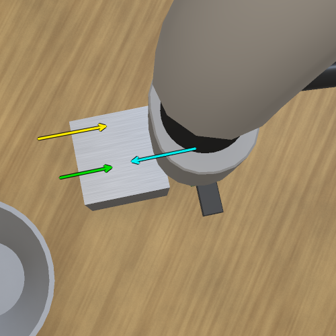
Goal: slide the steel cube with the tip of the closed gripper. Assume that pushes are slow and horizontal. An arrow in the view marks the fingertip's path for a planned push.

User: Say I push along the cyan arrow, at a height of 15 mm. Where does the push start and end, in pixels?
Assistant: From (195, 148) to (132, 161)

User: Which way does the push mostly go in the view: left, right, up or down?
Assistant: left

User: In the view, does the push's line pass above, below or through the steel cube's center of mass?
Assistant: Through it

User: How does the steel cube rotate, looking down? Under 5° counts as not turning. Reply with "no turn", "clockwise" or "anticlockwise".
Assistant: no turn
